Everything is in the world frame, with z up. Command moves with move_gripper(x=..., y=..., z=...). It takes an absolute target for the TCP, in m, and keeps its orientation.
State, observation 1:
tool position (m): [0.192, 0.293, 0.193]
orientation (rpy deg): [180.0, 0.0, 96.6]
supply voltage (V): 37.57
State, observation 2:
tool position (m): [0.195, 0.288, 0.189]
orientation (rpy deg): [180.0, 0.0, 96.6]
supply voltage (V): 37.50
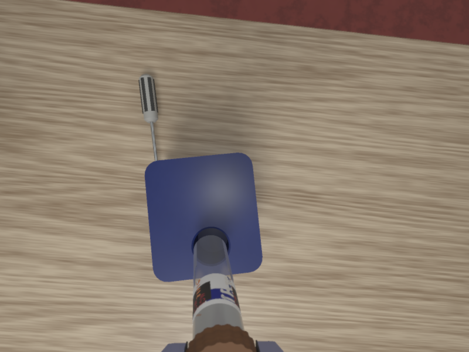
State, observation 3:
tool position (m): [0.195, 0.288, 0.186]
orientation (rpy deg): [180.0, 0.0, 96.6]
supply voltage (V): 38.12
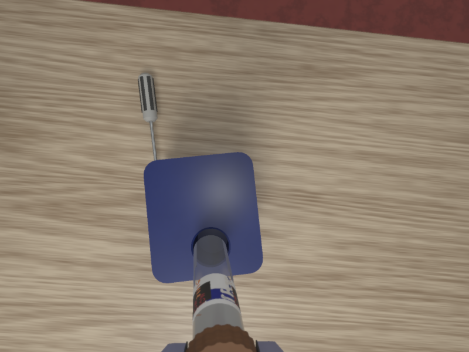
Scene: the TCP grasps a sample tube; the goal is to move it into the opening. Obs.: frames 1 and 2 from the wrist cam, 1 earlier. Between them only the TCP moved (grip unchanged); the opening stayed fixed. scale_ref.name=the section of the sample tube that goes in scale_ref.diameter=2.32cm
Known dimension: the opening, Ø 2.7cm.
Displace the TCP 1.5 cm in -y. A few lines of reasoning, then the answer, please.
Now at [0.195, 0.288, 0.186]
Move by [0.000, -0.015, 0.000]
x: 0.195 + 0.000 = 0.195
y: 0.288 - 0.015 = 0.273
z: 0.186 + 0.000 = 0.186
Answer: move_gripper(x=0.195, y=0.273, z=0.186)
